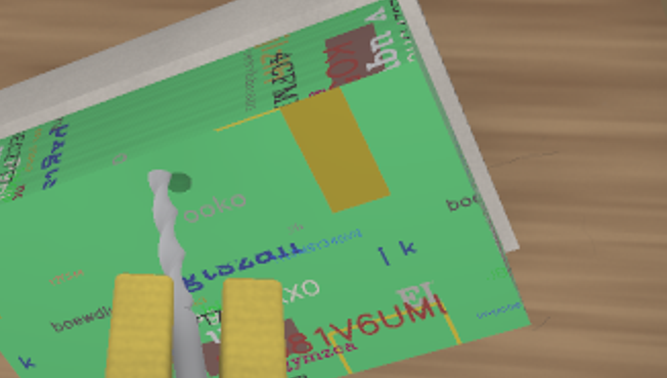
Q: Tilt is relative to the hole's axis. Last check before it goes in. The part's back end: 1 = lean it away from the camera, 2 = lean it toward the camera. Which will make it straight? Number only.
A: 1
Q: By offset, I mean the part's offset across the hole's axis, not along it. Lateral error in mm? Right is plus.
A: -3.2 mm
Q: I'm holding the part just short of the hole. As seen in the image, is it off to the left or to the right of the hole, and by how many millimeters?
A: To the left, 3.2 mm
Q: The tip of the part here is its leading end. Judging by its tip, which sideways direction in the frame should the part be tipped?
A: Right
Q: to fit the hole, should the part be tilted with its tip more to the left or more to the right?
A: right
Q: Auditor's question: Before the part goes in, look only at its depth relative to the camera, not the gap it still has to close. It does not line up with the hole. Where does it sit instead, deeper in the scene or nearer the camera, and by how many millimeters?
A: Nearer the camera, 4.5 mm
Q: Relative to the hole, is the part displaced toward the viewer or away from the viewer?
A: Toward the viewer
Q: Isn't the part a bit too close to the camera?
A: Yes
